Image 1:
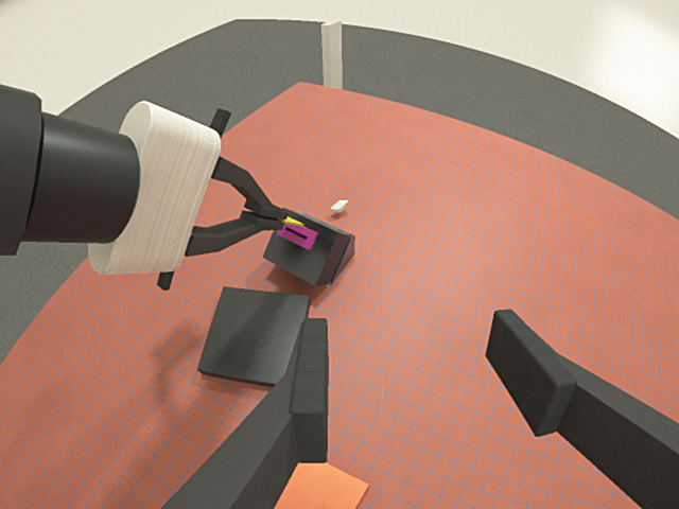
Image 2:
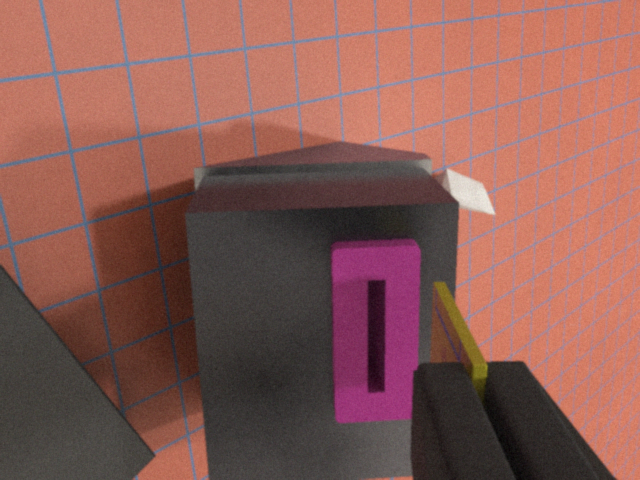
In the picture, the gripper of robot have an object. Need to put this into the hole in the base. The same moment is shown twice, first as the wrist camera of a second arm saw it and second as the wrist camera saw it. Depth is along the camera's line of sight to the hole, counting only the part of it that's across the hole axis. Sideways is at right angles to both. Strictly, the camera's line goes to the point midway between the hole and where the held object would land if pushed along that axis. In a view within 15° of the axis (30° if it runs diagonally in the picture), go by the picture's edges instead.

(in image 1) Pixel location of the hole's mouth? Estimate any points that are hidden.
[295, 233]
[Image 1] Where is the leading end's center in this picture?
[293, 220]
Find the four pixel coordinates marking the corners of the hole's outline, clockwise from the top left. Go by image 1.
[286, 226], [307, 236], [306, 240], [284, 229]
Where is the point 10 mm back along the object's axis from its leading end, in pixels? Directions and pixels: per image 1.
[288, 219]
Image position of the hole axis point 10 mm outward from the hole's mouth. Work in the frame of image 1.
[290, 232]
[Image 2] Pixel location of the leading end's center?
[436, 339]
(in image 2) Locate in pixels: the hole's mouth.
[376, 337]
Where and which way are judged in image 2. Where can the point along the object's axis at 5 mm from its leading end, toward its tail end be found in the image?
[441, 351]
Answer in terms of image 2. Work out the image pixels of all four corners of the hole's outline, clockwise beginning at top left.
[367, 280], [385, 279], [384, 392], [367, 393]
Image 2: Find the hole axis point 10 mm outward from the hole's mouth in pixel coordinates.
[383, 361]
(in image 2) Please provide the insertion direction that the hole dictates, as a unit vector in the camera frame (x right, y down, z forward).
[-0.06, -0.30, 0.95]
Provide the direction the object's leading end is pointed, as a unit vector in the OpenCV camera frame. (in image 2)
[-0.02, -0.31, 0.95]
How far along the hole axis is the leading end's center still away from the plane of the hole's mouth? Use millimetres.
8.2 mm
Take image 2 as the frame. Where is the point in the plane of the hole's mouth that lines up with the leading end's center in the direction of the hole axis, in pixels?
[427, 321]
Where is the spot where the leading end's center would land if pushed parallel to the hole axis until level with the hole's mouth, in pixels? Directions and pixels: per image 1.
[297, 221]
